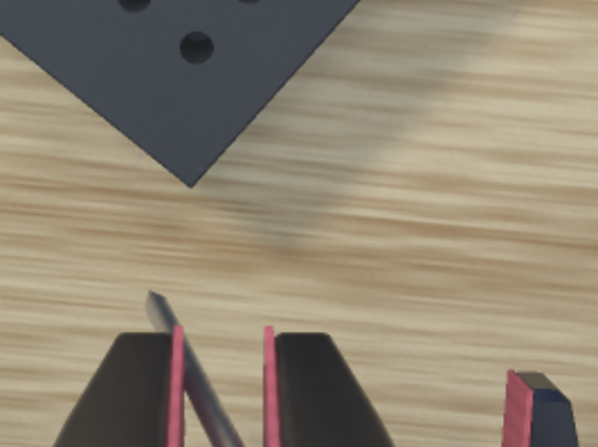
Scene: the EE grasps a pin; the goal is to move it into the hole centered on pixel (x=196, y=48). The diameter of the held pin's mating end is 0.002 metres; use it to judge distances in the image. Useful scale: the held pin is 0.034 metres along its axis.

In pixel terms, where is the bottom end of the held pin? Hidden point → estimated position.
(149, 291)
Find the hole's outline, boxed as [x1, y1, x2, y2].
[180, 32, 213, 64]
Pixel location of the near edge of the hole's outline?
(198, 32)
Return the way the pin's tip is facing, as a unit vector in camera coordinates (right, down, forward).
[-0.24, -0.32, 0.92]
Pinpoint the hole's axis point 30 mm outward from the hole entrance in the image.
(191, 124)
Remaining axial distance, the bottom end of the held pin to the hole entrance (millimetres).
Can't tell exactly when looking along the axis: about 29 to 48 mm. A look from the side would help.
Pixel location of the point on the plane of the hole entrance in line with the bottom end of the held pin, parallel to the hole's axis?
(167, 139)
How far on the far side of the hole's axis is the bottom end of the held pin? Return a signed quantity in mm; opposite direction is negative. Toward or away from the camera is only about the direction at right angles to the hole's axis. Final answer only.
11.0
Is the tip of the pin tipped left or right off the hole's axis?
Left
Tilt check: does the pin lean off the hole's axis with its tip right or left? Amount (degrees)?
14° left
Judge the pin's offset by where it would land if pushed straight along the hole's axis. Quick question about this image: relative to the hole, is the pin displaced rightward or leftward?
It's displaced leftward.
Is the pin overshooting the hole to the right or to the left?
left
